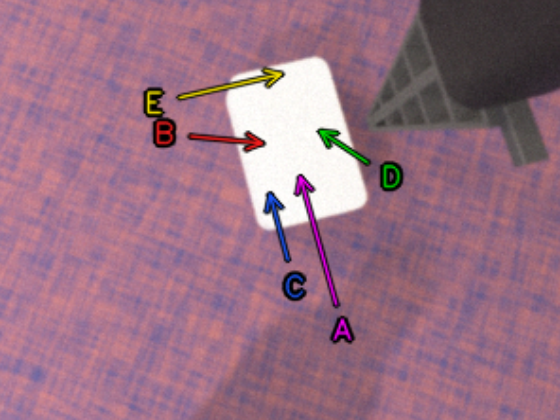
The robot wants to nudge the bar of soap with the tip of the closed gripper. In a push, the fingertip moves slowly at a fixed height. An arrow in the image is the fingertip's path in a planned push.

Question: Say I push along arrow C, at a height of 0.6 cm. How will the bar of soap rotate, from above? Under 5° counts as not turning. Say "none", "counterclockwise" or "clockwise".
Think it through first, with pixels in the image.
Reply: The push goes from [287, 260] to [270, 194].
In the image, it goes mostly up.
The center of mass is at [292, 144]. Projected to the push's height, it's at [289, 147].
The push's line passes left of the center of mass.
Pushing up, left of the center of mass, turns it clockwise.
Answer: clockwise
